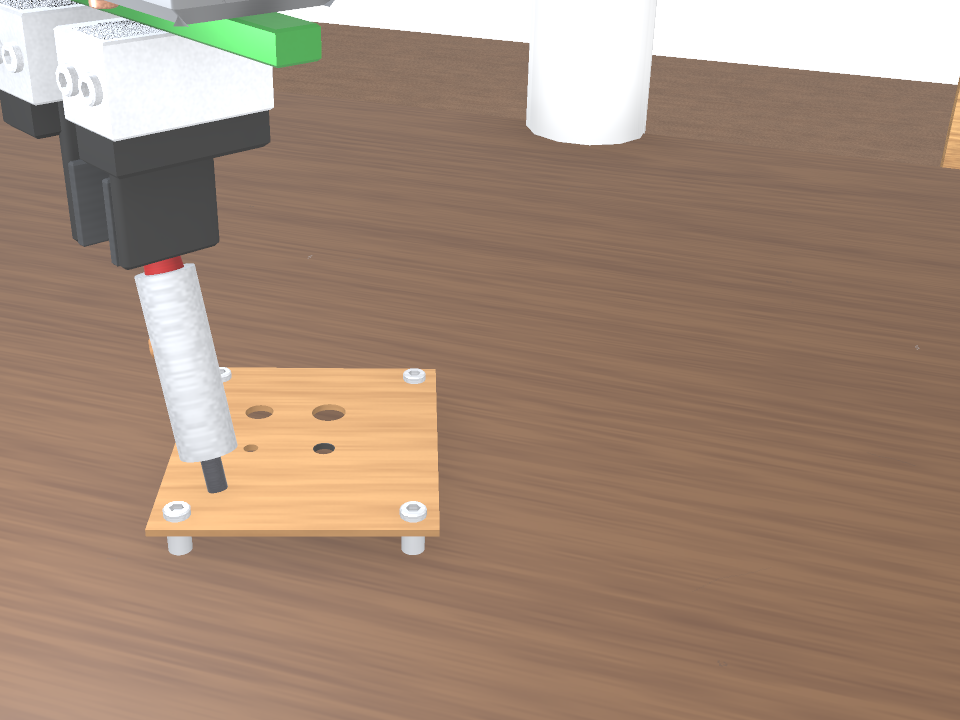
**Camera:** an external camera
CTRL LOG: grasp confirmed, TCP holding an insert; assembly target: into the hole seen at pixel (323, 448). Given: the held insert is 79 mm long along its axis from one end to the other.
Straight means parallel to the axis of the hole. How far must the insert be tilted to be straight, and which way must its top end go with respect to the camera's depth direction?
15.4 degrees, top end toward the camera
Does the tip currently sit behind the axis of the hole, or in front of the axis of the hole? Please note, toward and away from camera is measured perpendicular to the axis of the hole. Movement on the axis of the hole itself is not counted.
in front
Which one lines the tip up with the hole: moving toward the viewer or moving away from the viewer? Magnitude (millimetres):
15 mm away
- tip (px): x=218, y=489
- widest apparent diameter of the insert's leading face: 21 px
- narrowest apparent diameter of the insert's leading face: 6 px
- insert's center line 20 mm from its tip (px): x=196, y=401
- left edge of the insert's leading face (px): x=207, y=491
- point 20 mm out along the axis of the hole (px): x=321, y=371
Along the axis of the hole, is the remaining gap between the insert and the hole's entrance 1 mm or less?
yes
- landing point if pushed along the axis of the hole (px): x=218, y=492
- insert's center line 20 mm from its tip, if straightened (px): x=211, y=408
